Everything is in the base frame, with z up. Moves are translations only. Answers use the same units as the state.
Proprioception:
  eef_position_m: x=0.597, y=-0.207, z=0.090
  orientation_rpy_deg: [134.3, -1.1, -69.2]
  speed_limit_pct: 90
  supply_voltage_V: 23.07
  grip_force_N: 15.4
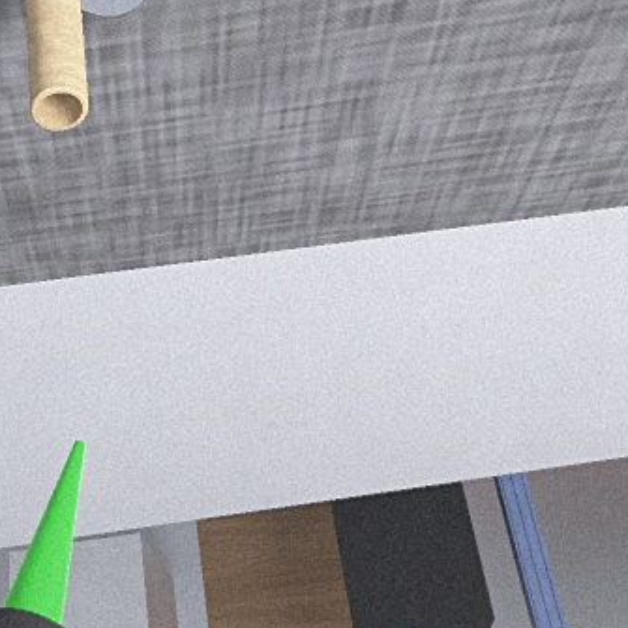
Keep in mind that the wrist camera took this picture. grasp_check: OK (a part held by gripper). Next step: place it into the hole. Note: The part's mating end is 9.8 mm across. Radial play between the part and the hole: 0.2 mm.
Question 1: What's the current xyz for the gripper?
x=0.597, y=-0.207, z=0.090
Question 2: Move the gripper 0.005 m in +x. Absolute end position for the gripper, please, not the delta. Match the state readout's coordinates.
x=0.602, y=-0.207, z=0.090
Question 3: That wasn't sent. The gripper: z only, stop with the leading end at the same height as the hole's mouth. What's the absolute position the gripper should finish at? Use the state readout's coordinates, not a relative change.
x=0.597, y=-0.207, z=0.006
